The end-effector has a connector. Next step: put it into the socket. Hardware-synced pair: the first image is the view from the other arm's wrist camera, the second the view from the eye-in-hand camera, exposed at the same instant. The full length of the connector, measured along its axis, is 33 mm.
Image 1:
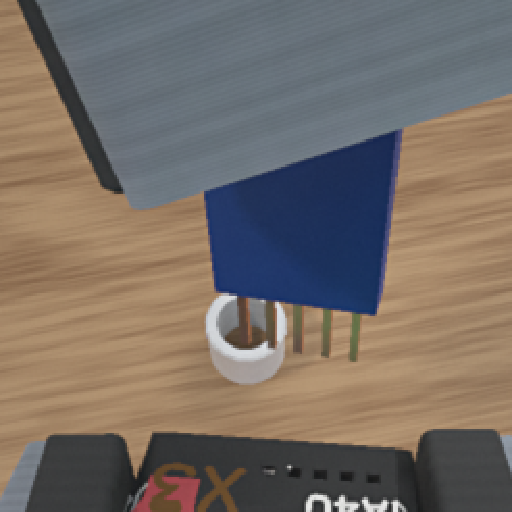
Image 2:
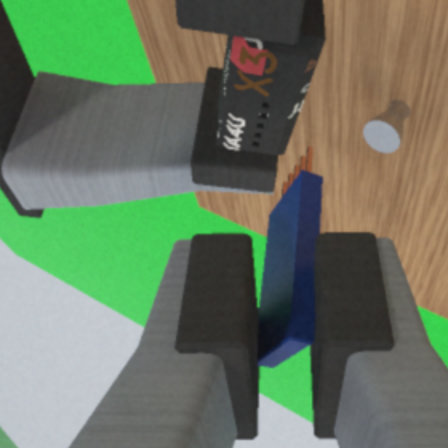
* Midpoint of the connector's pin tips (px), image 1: (298, 350)
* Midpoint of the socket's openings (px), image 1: (320, 473)
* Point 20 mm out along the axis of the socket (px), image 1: (334, 283)
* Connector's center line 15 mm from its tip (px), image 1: (299, 190)
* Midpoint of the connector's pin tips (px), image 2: (297, 166)
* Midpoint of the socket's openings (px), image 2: (260, 126)
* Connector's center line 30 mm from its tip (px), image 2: (282, 333)
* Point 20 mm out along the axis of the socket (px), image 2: (259, 222)
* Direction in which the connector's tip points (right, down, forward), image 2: [0.07, -0.89, 0.46]
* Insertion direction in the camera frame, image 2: [-0.02, -0.91, 0.42]
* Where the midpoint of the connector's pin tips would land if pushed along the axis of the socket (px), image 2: (295, 120)
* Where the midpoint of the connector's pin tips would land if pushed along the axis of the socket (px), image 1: (296, 431)
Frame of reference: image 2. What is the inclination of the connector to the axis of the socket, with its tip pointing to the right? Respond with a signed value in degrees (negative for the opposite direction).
5
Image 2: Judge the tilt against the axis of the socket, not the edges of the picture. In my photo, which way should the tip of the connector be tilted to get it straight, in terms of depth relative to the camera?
Toward the camera
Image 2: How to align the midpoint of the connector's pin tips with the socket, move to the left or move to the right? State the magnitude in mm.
Left, 6.3 mm
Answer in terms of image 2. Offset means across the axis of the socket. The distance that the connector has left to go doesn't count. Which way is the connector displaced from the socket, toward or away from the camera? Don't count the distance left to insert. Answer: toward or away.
toward
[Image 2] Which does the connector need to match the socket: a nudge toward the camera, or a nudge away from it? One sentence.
It needs a nudge away from the camera.
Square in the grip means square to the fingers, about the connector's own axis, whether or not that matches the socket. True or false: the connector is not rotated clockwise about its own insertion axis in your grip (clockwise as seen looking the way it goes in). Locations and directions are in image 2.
False
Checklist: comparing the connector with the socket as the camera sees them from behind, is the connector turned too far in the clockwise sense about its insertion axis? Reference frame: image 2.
Yes
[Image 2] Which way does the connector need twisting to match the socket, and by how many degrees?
Counterclockwise, 10°
